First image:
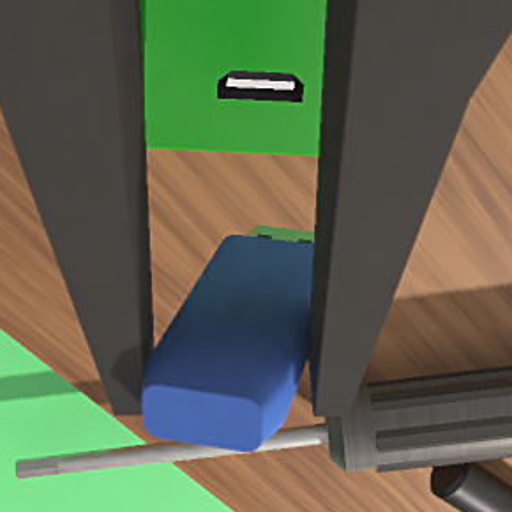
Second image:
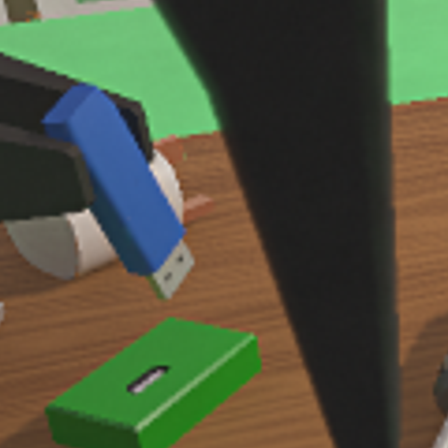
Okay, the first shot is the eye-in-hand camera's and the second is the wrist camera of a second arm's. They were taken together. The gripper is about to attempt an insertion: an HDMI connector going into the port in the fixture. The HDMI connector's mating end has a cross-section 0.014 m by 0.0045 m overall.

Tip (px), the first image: (289, 241)

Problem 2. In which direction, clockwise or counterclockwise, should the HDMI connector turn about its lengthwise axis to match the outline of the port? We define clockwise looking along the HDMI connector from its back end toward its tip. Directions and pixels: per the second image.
Clockwise

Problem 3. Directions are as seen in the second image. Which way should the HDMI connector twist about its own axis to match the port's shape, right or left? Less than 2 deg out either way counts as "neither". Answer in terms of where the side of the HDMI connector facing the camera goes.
Left
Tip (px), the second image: (174, 281)

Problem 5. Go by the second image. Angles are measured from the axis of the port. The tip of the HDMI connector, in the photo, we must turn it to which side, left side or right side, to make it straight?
left
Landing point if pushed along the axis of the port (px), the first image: (277, 154)
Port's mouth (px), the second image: (146, 378)
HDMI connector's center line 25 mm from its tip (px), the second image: (125, 198)

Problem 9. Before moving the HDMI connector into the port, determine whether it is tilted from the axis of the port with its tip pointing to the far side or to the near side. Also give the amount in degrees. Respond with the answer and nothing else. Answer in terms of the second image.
8 deg to the far side

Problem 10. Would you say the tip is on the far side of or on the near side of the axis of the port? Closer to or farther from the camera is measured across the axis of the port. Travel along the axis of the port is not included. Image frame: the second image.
Near side

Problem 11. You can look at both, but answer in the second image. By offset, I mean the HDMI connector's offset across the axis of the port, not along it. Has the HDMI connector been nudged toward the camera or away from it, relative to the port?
Toward it
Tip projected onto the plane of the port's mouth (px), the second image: (194, 380)
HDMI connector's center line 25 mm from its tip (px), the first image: (252, 316)
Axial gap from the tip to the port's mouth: 28 mm
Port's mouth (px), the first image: (260, 86)

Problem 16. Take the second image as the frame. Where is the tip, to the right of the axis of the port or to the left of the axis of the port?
Right

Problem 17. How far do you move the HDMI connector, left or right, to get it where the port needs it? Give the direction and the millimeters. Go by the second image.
12 mm left
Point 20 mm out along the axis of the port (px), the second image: (130, 309)
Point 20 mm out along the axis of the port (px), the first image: (268, 142)
